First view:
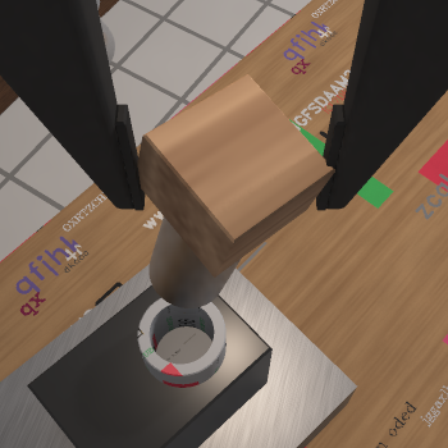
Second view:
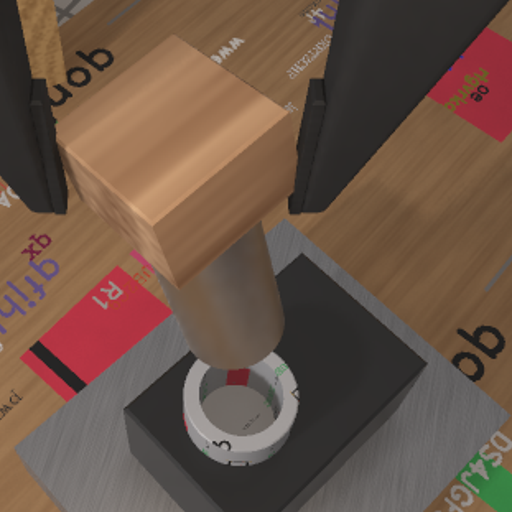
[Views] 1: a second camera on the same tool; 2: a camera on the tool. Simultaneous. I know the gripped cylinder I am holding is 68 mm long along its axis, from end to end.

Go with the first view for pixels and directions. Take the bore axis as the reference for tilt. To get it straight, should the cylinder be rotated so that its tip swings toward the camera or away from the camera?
Toward the camera
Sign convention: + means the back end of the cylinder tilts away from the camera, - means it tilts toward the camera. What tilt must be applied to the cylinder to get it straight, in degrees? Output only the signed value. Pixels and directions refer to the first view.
+7
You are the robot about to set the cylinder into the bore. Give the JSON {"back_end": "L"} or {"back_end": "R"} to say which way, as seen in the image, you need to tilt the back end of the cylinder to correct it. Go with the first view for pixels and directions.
{"back_end": "L"}
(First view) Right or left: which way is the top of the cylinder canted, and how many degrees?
Right, 11 degrees
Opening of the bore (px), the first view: (181, 332)
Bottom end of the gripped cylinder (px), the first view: (187, 271)
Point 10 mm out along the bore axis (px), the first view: (179, 322)
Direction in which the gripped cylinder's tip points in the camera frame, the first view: [-0.21, 0.42, 0.88]
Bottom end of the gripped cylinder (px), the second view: (233, 323)
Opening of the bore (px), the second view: (241, 394)
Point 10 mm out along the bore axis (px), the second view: (243, 381)
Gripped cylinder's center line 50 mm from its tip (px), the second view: (186, 187)
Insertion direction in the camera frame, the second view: [0.00, 0.50, 0.86]
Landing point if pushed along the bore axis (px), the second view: (223, 396)
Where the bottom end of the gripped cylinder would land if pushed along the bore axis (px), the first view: (195, 330)
